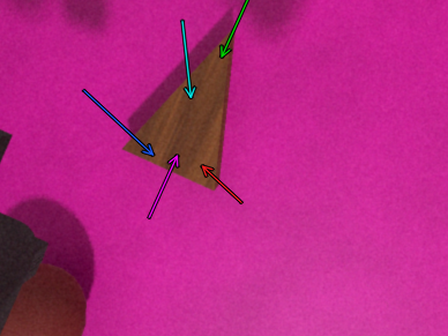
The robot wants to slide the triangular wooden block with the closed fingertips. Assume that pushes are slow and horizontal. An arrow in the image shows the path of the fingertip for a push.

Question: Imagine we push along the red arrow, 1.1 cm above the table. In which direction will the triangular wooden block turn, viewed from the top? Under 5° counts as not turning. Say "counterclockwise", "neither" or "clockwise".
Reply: clockwise
